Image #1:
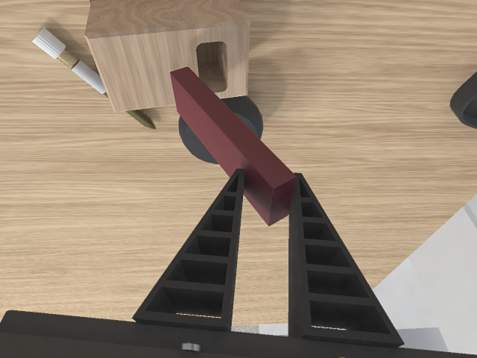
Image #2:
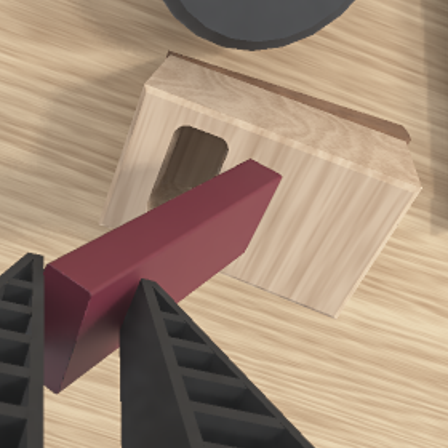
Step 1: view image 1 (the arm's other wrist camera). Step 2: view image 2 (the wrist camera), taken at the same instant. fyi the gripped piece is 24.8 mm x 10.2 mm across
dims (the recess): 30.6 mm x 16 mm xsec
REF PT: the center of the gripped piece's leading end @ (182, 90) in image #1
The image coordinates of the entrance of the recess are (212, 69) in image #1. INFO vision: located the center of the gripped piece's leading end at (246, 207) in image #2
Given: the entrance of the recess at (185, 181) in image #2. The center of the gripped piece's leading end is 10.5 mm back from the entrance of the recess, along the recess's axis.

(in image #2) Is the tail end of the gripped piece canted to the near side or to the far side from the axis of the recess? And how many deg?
0°
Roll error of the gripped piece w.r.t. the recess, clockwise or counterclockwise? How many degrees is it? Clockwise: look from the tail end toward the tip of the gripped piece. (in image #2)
0°
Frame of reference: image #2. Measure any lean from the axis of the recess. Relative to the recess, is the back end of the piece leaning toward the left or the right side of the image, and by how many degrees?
Toward the left side, 20 degrees
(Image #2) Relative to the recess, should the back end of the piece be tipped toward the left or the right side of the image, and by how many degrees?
Toward the right side, 20 degrees
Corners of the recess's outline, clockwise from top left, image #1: (195, 43), (226, 40), (228, 91), (200, 94)
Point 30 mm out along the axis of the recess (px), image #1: (223, 103)
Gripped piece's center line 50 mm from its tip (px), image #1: (232, 147)
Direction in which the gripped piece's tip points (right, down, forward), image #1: [-0.54, -0.63, 0.56]
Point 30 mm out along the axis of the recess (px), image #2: (165, 224)
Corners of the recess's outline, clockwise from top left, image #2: (177, 121), (232, 142), (191, 236), (142, 216)
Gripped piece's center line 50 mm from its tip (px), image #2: (150, 268)
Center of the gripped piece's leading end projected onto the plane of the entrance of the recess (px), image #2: (249, 192)
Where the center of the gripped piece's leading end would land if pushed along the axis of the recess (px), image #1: (180, 79)
